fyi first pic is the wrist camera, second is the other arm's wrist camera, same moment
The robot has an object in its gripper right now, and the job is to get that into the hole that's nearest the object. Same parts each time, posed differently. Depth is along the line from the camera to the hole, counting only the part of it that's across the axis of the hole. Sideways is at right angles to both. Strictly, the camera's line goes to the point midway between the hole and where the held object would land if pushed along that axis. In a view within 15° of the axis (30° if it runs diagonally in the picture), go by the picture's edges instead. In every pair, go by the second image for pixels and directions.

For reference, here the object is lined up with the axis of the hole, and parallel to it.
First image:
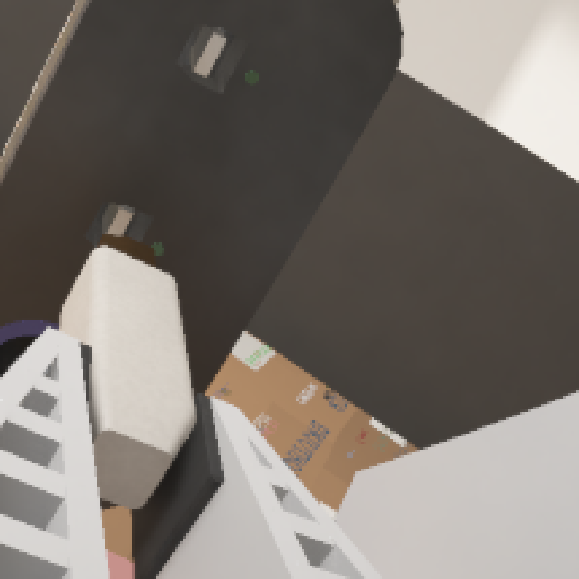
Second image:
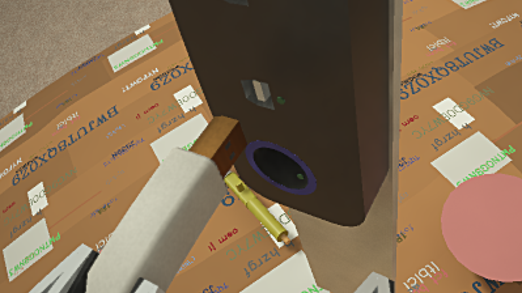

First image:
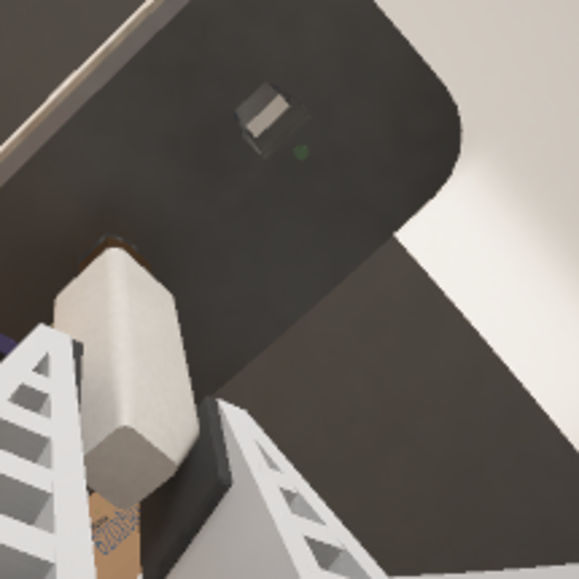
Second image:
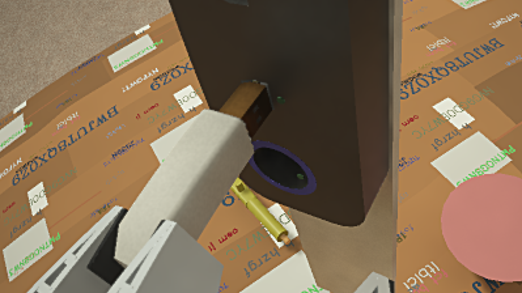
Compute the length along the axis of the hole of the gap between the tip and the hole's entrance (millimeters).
0.2

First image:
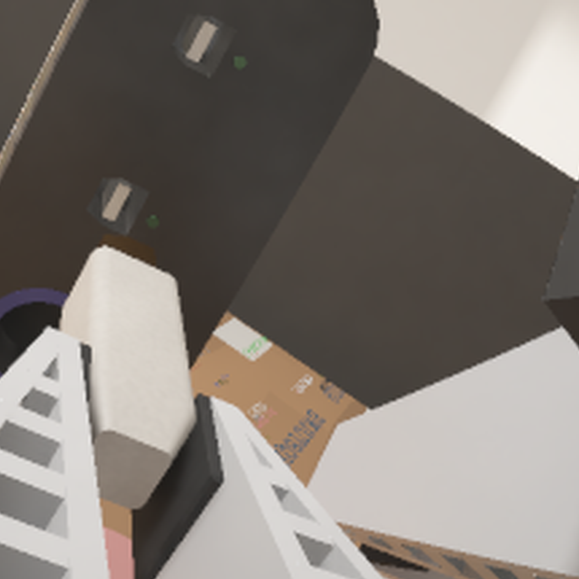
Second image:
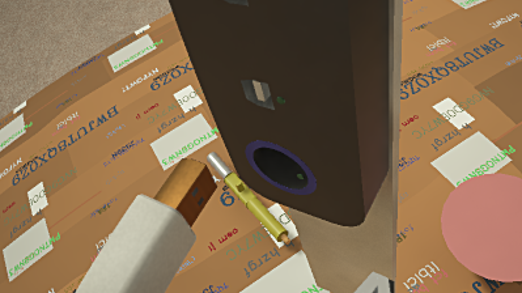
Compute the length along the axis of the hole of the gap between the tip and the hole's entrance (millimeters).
24.2
